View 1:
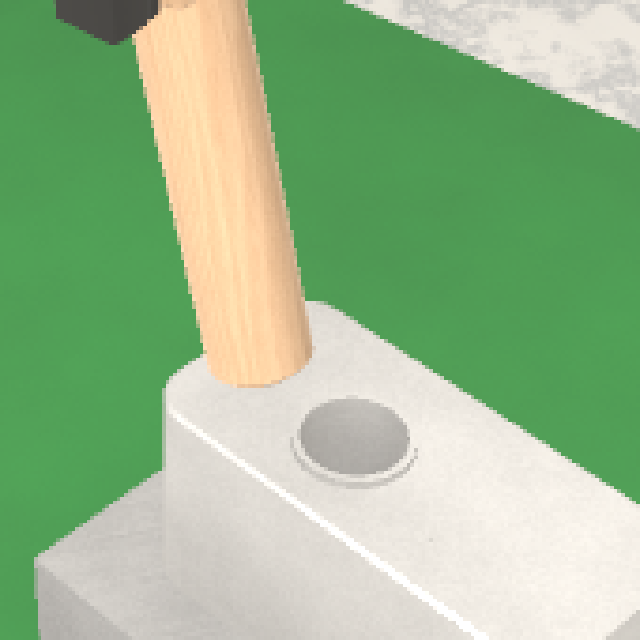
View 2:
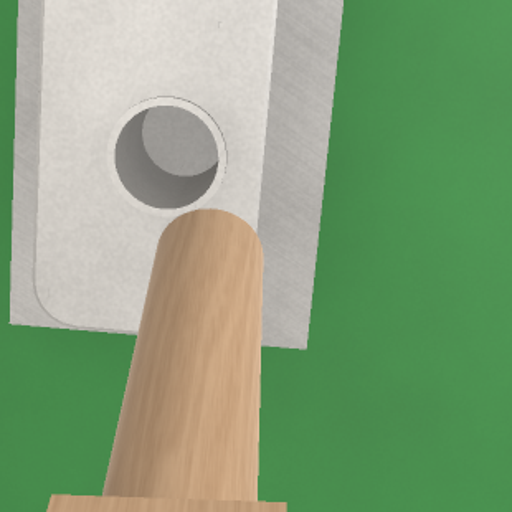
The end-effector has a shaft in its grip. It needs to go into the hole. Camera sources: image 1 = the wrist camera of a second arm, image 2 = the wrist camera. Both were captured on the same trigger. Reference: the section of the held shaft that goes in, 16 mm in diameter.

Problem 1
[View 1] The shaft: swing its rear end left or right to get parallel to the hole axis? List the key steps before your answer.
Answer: Tip at (261, 361)
50 mm back along its center line: (197, 59)
If it were straight, that would be at (275, 88)
The difference has a component of 82.0 px left
At about 7.44 px/mm, that's 82.0 / 7.44 = 11.0 mm
Its rear end leans asin(11.0 / 50) = 13° that way, so its tip points right
=> Right
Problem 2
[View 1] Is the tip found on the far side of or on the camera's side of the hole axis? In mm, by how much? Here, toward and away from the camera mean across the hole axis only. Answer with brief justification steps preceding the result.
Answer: Tip at (261, 361), hole at (354, 436)
Gap along the axis ≈ 13.4 mm
Pushed straight in, it lands at (258, 424)
Its miss has a component of 4.7 px away from the camera
Scale that way ≈ 4.63 px/mm
Offset = 4.7 / 4.63 = 1.0 mm
=> Far side, 1.0 mm
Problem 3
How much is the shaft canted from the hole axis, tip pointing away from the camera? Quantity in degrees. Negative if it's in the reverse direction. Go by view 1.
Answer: -10
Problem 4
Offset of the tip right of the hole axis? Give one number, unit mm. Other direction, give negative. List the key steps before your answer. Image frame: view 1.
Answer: Tip at (261, 361), hole at (354, 436)
Gap along the axis ≈ 13.4 mm
Pushed straight in, it lands at (258, 424)
Its miss has a component of 96.4 px left
Scale that way ≈ 6.57 px/mm
Offset = 96.4 / 6.57 = 14.7 mm
=> -14.7
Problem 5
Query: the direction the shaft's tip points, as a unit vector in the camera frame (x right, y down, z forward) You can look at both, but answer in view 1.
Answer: [0.23, 0.81, 0.53]
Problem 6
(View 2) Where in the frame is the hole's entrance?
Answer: (166, 158)
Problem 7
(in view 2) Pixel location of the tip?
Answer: (210, 253)
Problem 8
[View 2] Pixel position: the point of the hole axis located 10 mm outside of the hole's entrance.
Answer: (160, 166)
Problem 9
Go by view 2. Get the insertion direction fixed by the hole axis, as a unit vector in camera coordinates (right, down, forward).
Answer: [0.00, -0.25, 0.97]
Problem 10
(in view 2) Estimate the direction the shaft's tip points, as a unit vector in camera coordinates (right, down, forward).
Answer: [0.01, -0.51, 0.86]
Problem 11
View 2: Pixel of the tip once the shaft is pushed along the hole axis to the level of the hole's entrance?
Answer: (214, 235)
